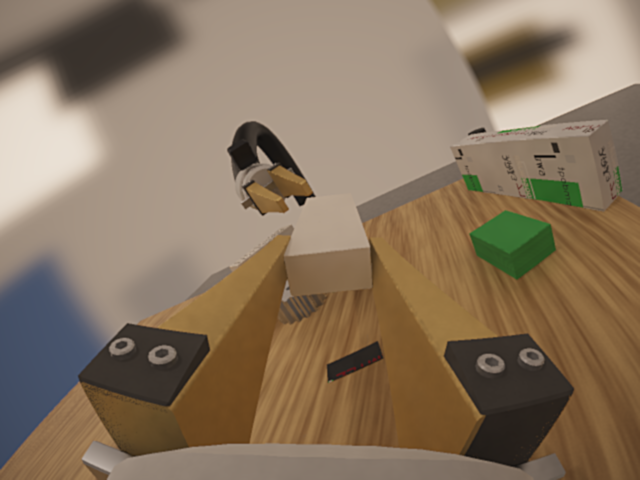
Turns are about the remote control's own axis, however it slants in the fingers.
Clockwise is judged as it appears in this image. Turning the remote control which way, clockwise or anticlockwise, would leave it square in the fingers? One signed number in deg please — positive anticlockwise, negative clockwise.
-8

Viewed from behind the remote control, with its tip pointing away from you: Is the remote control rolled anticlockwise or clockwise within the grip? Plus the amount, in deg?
anticlockwise, 8°

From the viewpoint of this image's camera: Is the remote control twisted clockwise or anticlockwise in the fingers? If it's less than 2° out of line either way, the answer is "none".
anticlockwise
